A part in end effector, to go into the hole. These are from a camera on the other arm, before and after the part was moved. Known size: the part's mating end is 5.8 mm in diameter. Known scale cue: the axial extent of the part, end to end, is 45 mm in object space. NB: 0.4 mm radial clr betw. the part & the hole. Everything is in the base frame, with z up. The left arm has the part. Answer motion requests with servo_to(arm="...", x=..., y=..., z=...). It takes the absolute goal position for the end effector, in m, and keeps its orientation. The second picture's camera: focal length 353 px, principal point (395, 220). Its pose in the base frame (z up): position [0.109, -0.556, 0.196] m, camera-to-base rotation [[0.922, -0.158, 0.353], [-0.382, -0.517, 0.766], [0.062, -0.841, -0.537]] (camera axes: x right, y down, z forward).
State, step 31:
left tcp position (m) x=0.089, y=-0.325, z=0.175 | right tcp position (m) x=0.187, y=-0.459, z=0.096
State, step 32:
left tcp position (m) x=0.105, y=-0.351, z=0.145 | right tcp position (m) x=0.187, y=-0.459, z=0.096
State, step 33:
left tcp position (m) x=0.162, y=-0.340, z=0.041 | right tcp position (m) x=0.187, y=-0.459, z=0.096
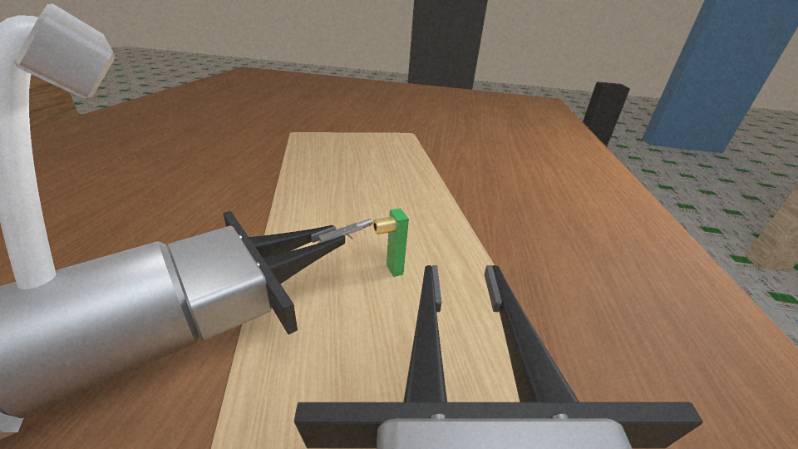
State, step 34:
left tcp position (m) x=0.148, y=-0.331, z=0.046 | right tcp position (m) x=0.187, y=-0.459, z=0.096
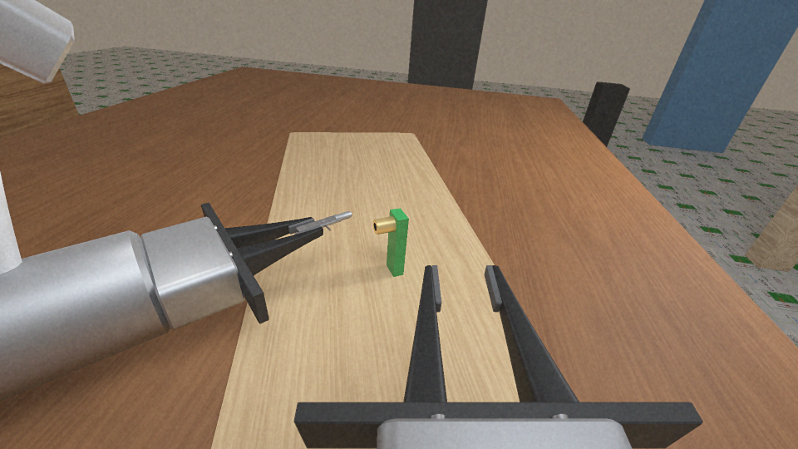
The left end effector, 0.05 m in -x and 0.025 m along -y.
servo_to(arm="left", x=0.098, y=-0.356, z=0.046)
